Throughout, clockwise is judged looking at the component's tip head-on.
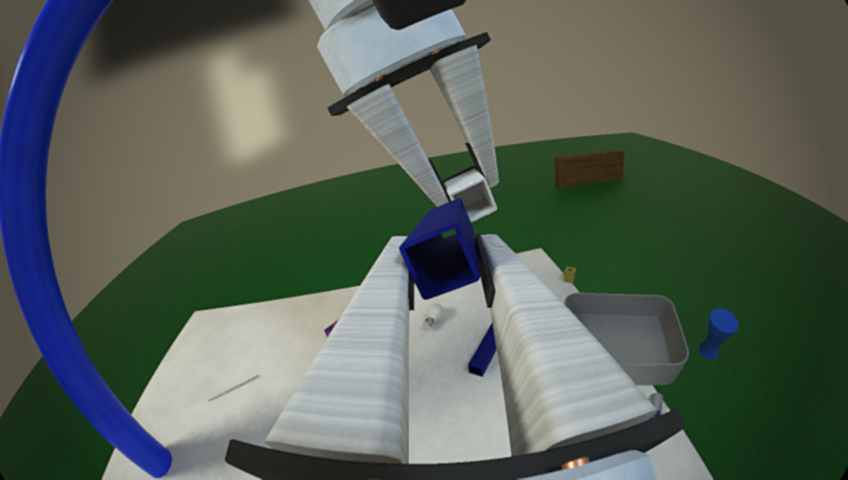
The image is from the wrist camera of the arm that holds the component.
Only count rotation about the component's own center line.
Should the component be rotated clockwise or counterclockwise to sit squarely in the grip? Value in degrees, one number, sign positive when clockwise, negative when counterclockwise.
-23
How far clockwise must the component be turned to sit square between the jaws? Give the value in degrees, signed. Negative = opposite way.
-23
